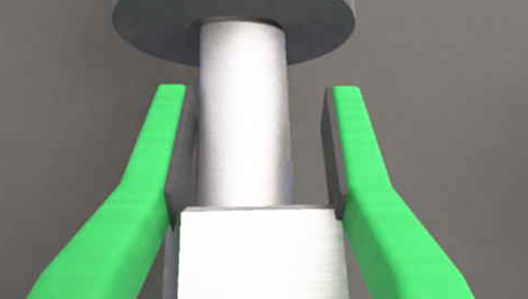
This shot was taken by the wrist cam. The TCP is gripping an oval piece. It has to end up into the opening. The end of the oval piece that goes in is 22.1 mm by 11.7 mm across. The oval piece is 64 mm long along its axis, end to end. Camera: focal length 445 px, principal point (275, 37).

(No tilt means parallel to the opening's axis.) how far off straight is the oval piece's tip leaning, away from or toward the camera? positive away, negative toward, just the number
+2.0°
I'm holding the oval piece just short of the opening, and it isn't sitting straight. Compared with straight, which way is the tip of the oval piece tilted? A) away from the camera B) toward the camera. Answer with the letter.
A
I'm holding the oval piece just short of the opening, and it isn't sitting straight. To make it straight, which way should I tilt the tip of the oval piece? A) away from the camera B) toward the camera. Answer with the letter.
B
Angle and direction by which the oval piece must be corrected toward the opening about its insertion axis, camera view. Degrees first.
16.0° counterclockwise
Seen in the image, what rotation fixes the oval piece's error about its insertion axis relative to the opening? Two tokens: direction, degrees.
anticlockwise 16.0
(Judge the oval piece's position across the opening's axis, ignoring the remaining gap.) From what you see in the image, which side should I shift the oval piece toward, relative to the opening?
The left
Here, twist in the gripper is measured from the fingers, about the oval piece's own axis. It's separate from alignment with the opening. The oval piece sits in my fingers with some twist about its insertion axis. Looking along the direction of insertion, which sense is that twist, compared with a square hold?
Clockwise
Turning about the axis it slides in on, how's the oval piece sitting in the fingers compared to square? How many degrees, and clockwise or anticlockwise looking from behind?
15.9 degrees clockwise
